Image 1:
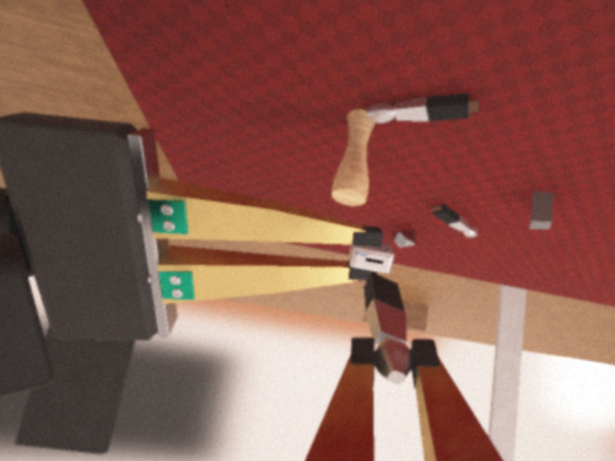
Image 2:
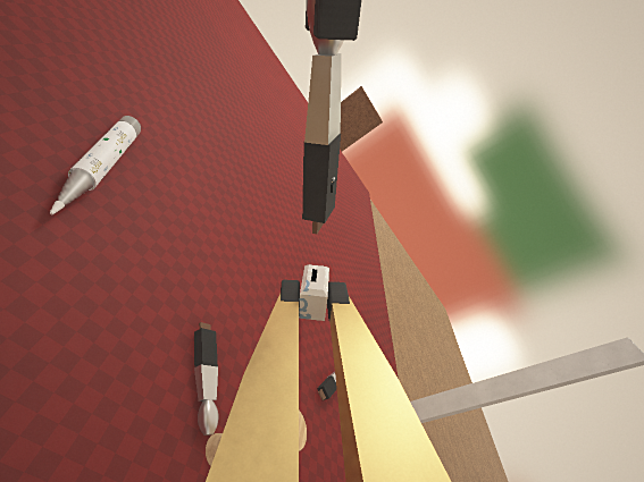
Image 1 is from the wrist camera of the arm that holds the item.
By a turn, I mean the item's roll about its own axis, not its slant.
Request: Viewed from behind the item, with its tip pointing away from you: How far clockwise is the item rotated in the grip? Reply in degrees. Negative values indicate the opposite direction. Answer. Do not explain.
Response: 25
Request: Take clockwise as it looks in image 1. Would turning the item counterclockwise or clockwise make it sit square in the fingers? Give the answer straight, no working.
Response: counterclockwise
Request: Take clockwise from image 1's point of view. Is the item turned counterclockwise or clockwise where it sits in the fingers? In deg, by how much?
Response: clockwise, 25°
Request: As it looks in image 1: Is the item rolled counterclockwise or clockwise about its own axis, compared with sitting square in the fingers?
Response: clockwise
